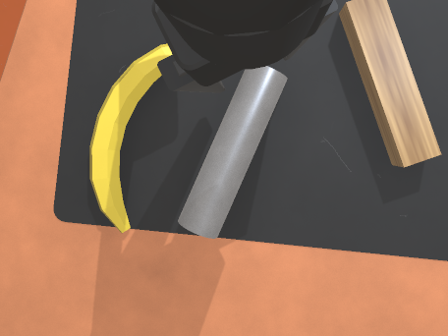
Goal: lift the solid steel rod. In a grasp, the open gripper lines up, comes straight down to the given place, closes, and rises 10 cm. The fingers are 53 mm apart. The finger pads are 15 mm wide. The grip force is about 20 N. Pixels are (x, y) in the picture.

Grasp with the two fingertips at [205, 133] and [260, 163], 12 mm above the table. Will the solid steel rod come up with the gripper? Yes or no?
Yes
